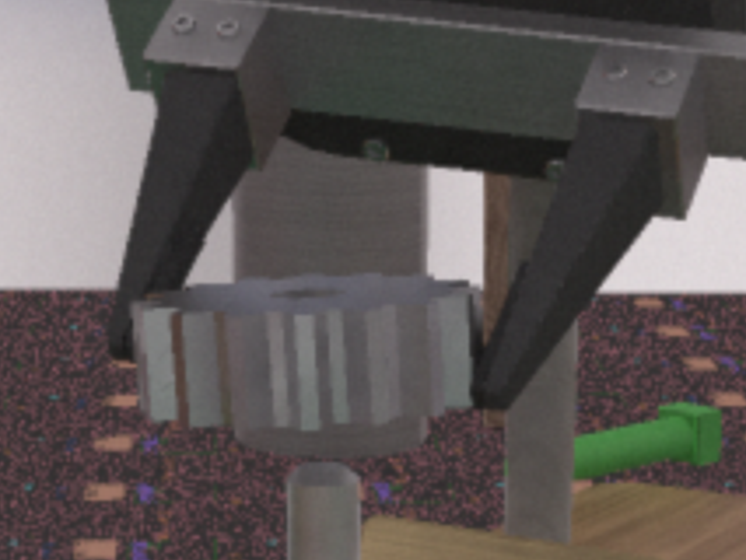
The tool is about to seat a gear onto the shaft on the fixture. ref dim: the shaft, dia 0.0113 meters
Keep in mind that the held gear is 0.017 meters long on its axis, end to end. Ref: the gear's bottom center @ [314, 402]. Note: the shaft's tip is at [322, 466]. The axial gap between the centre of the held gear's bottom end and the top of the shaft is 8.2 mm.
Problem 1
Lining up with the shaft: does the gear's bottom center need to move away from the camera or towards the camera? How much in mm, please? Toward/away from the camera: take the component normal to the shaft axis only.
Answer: Can't tell exactly from this view: somewhere between 18 mm towards and 7 mm towards. I'd look again from closer, or from another side.
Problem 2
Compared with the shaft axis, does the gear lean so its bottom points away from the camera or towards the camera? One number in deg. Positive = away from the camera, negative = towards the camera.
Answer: -3
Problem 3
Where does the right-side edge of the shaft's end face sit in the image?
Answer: [346, 466]
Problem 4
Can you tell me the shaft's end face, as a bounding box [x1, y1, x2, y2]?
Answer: [299, 461, 346, 471]
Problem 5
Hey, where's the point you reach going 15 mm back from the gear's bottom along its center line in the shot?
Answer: [308, 306]
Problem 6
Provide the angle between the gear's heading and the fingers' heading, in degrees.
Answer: 56°
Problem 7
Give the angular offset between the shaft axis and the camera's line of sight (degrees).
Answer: 78°
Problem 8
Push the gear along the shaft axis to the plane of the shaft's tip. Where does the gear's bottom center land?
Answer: [315, 453]
